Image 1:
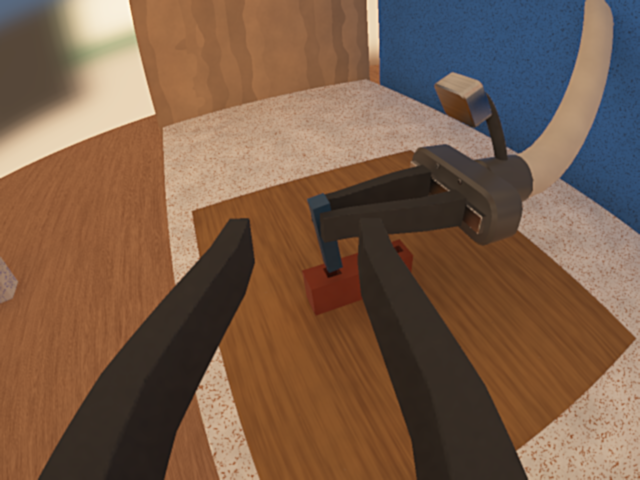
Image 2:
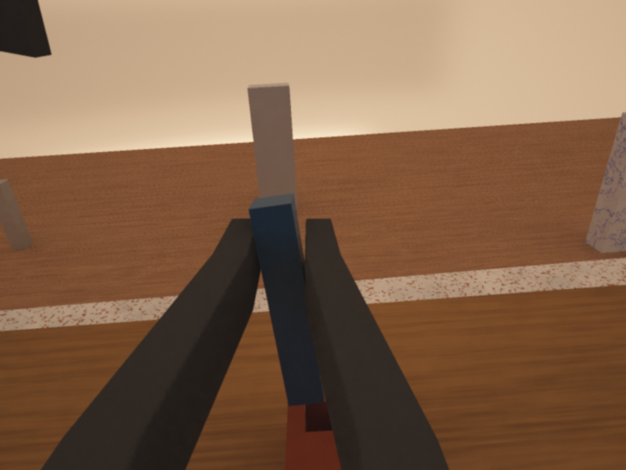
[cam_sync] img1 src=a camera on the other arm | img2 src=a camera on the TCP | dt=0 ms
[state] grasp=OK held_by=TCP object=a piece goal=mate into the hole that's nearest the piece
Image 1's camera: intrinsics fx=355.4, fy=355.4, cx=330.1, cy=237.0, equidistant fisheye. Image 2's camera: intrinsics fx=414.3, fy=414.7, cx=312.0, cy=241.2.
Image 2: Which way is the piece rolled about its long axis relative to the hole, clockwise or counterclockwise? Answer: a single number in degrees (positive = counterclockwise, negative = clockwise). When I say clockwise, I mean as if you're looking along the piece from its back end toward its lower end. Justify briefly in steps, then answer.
Across its lower end, its midline runs from [289, 393] to [324, 390]
Matched to the hole, that would run from [289, 394] to [324, 389]
So it's rolled about 1° clockwise
So: -1
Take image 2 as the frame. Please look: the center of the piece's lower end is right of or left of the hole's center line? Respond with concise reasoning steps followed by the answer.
Lower end at [306, 392], hole at [322, 415]
Gap along the axis ≈ 13.7 mm
Pushed straight in, it lands at [308, 415]
Its miss has a component of 13.8 px left
Scale that way ≈ 2.42 px/mm
Offset = 13.8 / 2.42 = 5.7 mm
So: Left
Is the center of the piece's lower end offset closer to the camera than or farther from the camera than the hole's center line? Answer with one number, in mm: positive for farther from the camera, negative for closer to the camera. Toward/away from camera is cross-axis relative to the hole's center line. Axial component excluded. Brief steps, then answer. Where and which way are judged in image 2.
Image 2: lower end at [306, 392], hole at [322, 415]
Image 1: lower end at [333, 264], hole at [332, 271]
Let g be the gap along the axis, d the offset away from image 2's camera, and s the offset to the right in image 2
s ≈ -5.7 mm
In image 2 it looks 9.1 mm out along the axis: 0.64 g + 0.77 d + 0.02 s = 9.1
In image 1 it looks 5.7 mm out along the axis: 0.71 g - 0.23 d + 0.67 s = 5.7
Solving: g = 13.6 mm, d = 0.6 mm
So: 0.6
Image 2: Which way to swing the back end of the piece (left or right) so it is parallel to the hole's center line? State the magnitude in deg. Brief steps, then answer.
Lower end at [306, 392]
50 mm back along its center line: [286, 279]
If it were straight, that would be at [299, 286]
The difference has a component of 12.9 px left
At about 2.86 px/mm, that's 12.9 / 2.86 = 4.5 mm
Its back end leans asin(4.5 / 50) = 5° that way, so its lower end points right
So: 5° right
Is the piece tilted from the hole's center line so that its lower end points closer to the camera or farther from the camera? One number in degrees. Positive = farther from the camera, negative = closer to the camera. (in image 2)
-7
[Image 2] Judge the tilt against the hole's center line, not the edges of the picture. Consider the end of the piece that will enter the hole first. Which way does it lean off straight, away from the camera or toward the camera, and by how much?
Toward the camera, 7°
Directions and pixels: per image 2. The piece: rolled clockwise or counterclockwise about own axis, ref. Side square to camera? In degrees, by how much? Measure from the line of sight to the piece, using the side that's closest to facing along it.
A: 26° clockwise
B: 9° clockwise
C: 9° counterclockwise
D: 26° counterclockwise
B
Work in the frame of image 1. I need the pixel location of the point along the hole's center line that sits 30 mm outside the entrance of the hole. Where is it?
[330, 247]
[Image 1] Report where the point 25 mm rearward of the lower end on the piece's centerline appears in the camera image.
[329, 247]
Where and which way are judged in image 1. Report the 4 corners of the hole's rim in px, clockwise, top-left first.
[322, 268], [336, 264], [342, 273], [328, 278]
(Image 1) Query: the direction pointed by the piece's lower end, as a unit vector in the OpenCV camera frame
[0.15, 0.67, 0.73]
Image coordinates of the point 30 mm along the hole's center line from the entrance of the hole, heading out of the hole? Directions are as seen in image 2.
[319, 360]
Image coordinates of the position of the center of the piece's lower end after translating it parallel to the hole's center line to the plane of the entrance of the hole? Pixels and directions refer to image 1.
[334, 275]
